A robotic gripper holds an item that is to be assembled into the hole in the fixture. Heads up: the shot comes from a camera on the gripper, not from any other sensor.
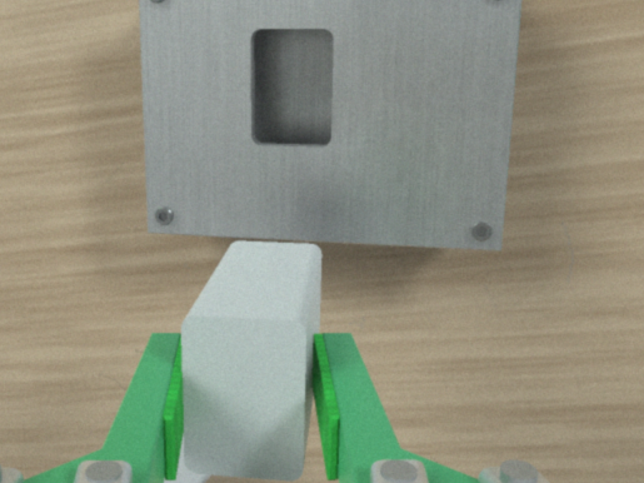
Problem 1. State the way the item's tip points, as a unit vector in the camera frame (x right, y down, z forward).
[0.13, -0.25, 0.96]
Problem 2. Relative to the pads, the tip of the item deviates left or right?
Right
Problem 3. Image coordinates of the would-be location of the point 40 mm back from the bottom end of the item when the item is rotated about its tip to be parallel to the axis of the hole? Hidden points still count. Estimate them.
(233, 380)
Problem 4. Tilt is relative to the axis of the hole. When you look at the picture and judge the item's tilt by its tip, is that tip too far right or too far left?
The tip is too far left.
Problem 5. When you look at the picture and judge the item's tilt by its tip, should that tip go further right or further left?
The tip should go further right.
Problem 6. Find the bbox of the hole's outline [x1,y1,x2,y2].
[250, 28, 333, 147]
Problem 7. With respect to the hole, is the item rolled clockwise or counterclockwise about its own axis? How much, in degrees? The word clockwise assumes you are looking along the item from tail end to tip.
0 degrees
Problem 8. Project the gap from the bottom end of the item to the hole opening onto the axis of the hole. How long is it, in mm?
Unclear from nearly end-on: about 28 to 49 mm. A look from the side would settle it.
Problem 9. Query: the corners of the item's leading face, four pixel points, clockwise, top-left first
(228, 240), (322, 244), (318, 367), (229, 362)
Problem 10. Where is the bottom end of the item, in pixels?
(274, 304)
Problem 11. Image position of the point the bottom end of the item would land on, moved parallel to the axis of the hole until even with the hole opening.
(299, 257)
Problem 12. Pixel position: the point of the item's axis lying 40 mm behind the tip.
(249, 381)
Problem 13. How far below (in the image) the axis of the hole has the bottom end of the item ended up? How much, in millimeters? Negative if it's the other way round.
45.4
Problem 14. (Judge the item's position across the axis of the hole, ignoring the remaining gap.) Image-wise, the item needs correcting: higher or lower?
Higher
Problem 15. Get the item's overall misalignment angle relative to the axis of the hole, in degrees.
4 degrees
